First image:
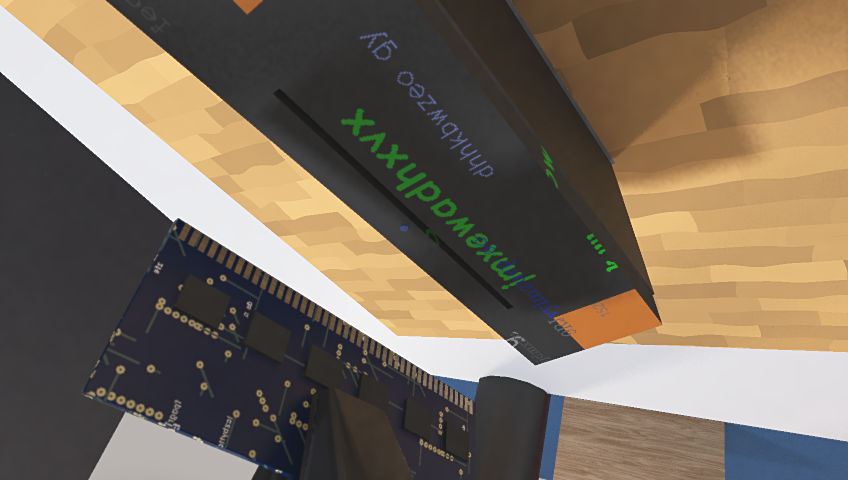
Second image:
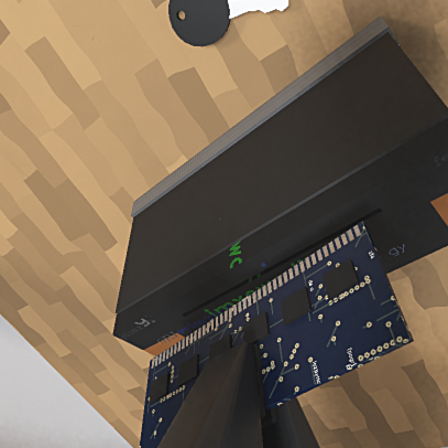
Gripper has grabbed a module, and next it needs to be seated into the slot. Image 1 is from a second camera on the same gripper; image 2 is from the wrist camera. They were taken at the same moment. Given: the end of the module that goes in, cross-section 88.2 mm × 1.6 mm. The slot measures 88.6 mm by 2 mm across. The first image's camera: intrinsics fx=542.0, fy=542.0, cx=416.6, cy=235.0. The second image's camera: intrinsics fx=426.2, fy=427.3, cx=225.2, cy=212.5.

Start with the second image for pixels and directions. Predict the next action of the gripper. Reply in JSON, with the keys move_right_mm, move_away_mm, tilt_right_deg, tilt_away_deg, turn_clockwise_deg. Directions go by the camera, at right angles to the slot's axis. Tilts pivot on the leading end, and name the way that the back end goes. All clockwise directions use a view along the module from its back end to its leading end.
{"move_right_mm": 10.3, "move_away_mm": 14.5, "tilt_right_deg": 0, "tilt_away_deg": 3, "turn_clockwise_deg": 5}
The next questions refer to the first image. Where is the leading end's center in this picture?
(351, 327)
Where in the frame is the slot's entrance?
(416, 220)
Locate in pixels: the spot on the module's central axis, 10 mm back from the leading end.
(344, 367)
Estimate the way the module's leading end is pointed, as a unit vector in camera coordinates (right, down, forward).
[0.08, -0.73, 0.68]
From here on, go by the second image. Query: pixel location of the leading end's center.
(241, 302)
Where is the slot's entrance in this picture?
(269, 269)
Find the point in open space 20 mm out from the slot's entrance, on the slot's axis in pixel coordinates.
(275, 316)
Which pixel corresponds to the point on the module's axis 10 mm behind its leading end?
(243, 330)
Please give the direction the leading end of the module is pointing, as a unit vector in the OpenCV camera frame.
[-0.02, -0.65, 0.76]
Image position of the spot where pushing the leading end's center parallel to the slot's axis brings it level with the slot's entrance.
(238, 245)
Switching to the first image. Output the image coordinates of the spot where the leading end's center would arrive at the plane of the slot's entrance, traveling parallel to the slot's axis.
(361, 250)
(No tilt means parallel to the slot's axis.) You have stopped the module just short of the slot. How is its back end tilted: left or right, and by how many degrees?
Left, 3°
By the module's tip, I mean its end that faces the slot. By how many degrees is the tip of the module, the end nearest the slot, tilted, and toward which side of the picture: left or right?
3° to the right
